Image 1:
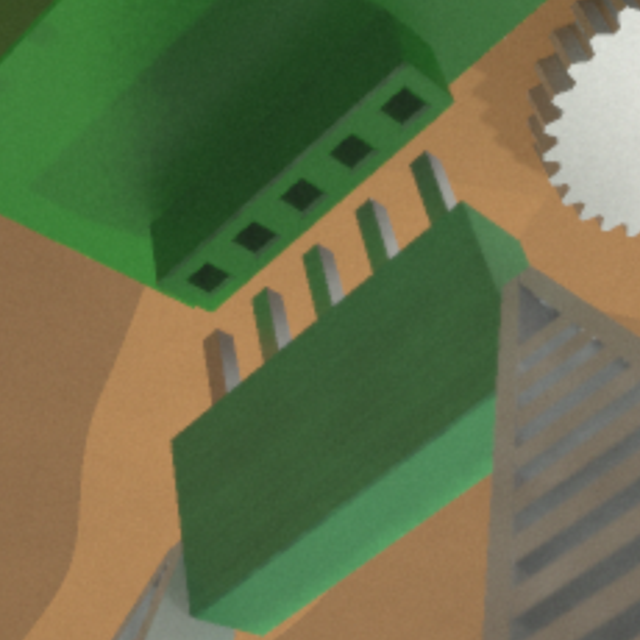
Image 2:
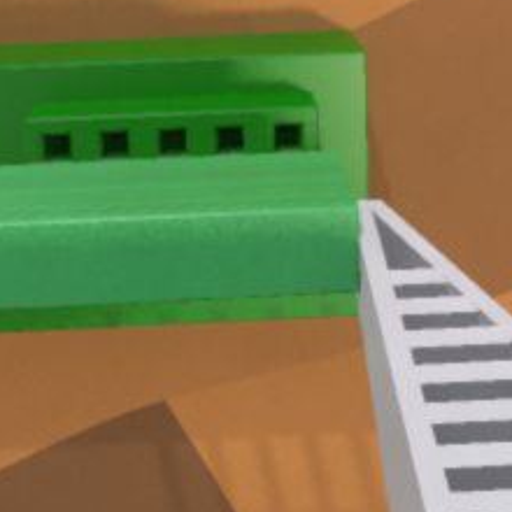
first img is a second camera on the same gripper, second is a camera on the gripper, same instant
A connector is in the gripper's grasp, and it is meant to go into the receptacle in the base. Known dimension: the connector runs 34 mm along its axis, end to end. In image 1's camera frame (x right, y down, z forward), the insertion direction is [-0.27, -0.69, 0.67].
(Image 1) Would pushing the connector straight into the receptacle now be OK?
Yes. It's lined up and straight, so slide it straight in.
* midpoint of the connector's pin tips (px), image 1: [317, 253]
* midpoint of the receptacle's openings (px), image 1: [302, 198]
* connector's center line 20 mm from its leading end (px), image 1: [353, 397]
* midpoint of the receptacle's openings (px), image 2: [172, 143]
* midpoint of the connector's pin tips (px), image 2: [167, 164]
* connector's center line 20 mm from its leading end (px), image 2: [158, 215]
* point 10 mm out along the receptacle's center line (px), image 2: [169, 163]
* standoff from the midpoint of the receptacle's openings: 9.6 mm
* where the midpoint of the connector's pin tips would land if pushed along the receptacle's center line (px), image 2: [171, 145]
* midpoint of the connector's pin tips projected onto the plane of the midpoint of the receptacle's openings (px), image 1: [302, 195]

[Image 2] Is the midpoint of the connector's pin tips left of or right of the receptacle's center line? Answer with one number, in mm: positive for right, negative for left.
-0.3
